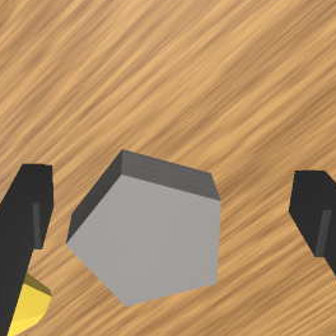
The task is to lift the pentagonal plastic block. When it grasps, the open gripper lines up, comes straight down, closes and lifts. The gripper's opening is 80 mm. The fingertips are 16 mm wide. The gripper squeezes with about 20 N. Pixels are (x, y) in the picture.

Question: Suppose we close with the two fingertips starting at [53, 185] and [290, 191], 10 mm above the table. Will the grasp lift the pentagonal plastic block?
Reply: Yes.
